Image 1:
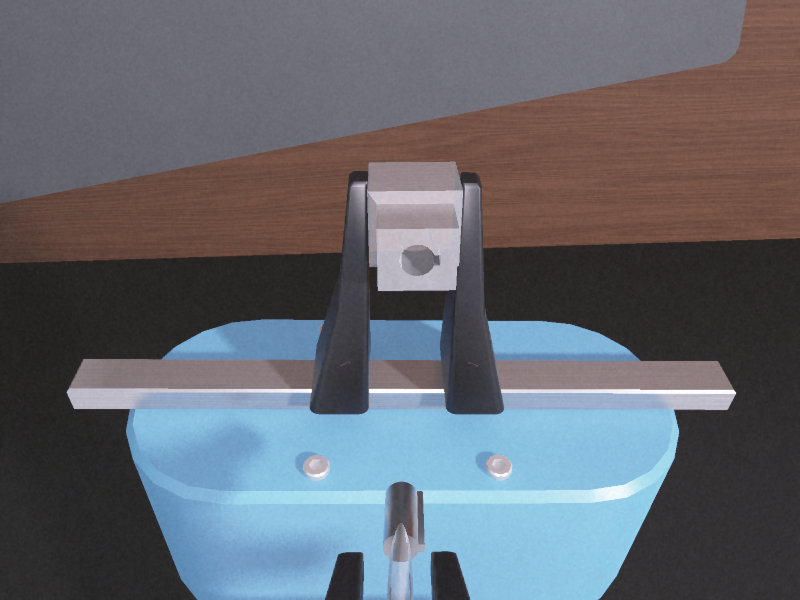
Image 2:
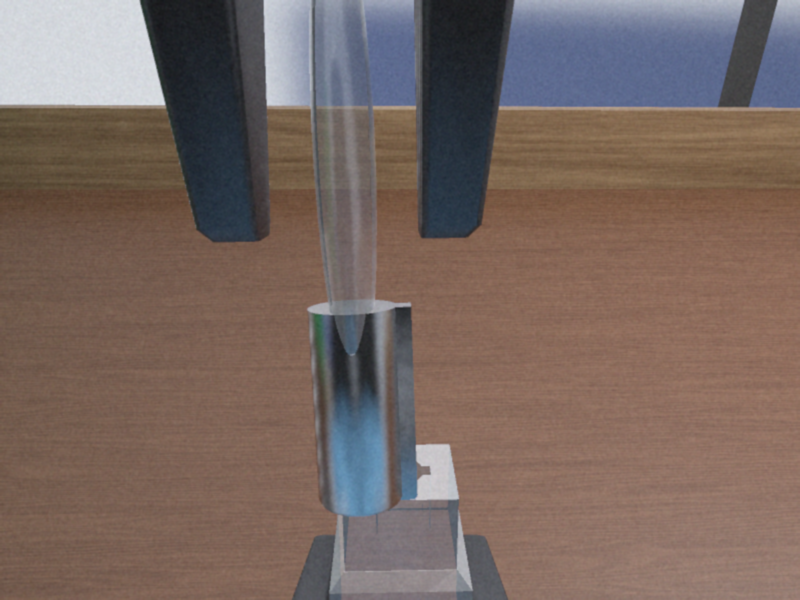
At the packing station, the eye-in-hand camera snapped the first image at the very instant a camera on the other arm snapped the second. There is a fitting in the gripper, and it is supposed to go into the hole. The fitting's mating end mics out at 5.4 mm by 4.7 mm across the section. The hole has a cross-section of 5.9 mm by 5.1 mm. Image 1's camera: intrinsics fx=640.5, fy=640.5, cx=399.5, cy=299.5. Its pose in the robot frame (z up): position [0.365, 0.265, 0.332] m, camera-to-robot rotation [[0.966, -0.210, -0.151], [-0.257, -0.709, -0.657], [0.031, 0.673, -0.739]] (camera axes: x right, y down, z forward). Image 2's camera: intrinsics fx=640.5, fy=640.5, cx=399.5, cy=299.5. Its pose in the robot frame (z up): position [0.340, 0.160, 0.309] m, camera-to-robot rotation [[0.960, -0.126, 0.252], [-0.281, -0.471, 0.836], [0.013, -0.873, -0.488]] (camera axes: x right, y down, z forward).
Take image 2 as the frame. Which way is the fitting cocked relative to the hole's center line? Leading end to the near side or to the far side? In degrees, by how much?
Near side, 10 degrees
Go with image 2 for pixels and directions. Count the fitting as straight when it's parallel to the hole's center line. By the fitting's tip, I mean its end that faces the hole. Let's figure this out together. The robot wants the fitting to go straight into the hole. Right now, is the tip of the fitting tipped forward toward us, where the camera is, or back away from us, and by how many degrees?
Forward toward us, 10 degrees.
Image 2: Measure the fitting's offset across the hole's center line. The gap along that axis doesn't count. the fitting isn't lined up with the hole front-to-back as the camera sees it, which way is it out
forward, toward the camera
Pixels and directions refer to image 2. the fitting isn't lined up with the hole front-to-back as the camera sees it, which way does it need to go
back, away from the camera
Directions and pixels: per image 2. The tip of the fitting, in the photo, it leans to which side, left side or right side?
right
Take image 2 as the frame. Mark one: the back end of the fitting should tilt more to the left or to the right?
right
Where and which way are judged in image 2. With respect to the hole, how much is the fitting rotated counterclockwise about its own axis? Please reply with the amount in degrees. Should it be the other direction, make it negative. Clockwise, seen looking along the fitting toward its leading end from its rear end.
0
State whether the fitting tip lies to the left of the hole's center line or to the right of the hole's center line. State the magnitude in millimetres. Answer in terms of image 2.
Left, 2.8 mm
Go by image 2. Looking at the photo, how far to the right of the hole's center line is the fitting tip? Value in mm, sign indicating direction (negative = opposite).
-2.8
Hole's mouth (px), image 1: [417, 260]
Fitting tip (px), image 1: [401, 494]
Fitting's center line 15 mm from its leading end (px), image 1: [400, 574]
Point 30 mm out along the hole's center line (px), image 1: [429, 398]
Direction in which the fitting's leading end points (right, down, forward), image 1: [0.01, -0.38, 0.93]
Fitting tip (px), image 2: [361, 496]
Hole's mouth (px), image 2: [399, 470]
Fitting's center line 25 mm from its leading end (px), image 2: [337, 15]
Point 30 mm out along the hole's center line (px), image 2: [398, 187]
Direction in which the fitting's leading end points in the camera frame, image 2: [0.04, 0.99, 0.16]
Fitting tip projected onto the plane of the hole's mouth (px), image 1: [399, 411]
